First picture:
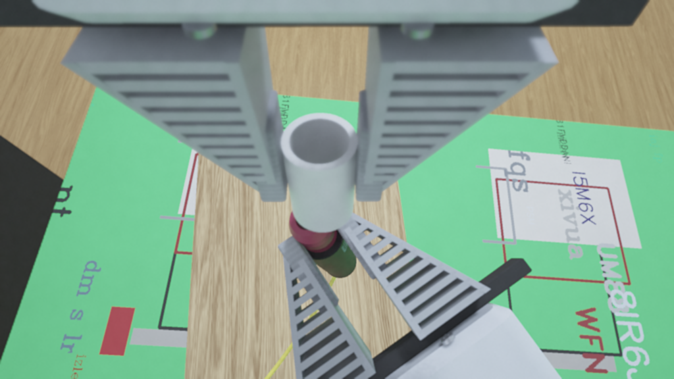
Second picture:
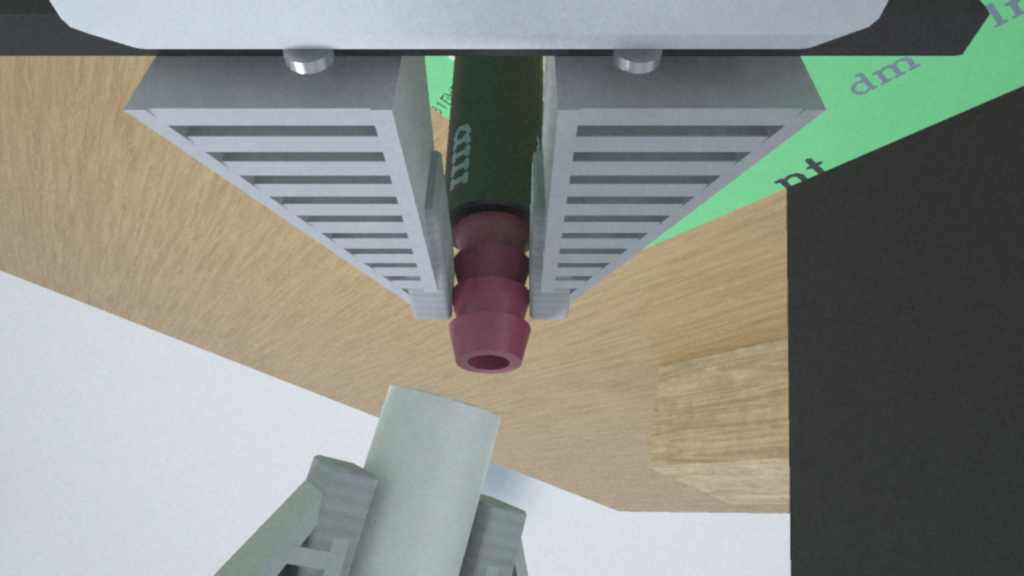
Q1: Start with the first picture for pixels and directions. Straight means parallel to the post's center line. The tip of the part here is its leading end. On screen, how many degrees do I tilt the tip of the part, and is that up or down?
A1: 18°, up
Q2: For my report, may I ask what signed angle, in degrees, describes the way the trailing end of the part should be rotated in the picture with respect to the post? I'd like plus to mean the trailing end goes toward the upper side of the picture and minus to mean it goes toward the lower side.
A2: -18°
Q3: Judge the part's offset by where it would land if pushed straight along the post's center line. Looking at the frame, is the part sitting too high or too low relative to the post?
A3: Too high
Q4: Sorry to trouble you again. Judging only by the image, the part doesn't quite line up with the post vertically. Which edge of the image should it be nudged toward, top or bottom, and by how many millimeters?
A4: Bottom, 2.6 mm
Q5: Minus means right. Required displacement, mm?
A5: 6.8 mm
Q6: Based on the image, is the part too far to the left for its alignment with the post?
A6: No
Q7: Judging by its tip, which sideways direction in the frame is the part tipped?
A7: Left
